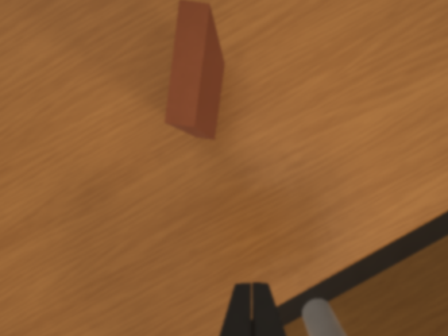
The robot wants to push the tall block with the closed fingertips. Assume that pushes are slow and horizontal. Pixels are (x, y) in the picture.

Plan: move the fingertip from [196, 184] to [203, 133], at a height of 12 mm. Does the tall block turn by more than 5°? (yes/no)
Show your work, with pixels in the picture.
In the picture, it goes mostly up.
The center of mass is at [201, 86]. Projected to the push's height, it's at [208, 97].
The push's line passes through the center of mass.
Pushing up, through the center of mass, slides it with almost no turn.
Answer: no
